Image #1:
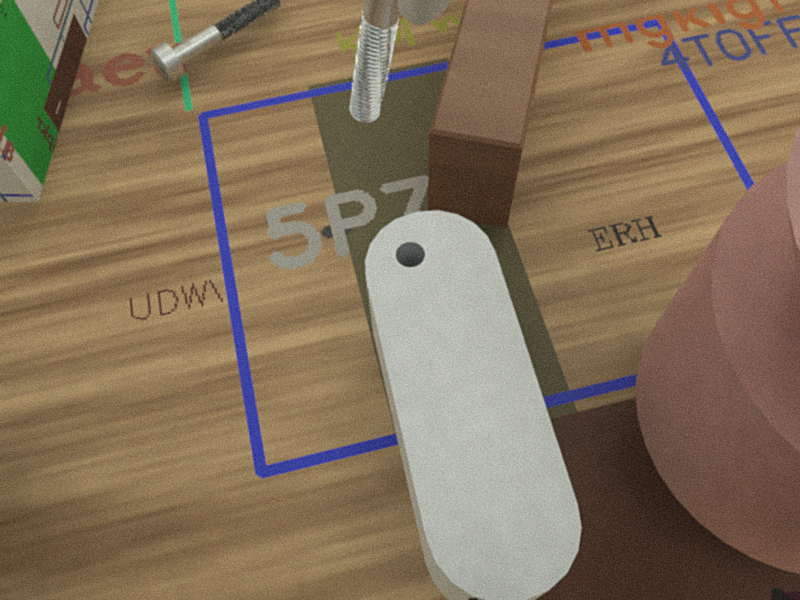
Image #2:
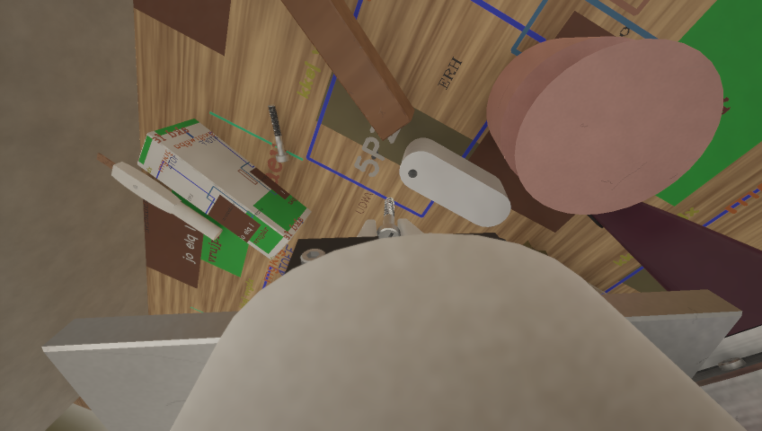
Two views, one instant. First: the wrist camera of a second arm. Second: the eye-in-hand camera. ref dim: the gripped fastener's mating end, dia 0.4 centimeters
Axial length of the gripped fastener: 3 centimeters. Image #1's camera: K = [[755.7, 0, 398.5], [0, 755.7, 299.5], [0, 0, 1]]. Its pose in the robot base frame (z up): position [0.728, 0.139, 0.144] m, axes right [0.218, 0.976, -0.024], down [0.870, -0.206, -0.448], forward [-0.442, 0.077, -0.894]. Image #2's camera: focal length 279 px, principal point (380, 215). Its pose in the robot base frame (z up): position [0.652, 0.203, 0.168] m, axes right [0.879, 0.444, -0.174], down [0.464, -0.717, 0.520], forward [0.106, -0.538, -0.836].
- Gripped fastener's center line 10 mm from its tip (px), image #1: (374, 54)
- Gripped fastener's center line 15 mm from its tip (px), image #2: (389, 217)
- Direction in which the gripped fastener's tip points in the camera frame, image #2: [0.04, -0.43, 0.90]
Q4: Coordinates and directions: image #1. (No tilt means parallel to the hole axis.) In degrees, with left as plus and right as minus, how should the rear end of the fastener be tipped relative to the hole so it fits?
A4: +10°
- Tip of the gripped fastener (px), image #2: (389, 201)
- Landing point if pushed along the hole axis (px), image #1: (376, 227)
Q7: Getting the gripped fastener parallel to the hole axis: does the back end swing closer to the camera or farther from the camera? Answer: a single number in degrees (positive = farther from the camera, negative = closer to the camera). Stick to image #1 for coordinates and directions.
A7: +2
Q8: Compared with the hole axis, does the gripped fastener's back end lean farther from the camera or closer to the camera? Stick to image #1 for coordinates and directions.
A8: Closer
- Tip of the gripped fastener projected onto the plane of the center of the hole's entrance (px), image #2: (397, 174)
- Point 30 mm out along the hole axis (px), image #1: (407, 127)
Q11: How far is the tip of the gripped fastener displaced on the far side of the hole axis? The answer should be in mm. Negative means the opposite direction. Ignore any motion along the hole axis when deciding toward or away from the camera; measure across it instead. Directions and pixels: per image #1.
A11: +5
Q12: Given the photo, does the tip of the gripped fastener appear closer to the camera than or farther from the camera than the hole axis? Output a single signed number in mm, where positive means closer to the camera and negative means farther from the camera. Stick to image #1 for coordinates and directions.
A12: -5
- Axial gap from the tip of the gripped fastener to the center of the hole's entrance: 27 mm
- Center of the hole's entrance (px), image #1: (410, 254)
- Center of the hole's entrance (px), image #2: (412, 173)
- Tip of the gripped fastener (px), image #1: (364, 110)
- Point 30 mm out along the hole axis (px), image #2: (406, 203)
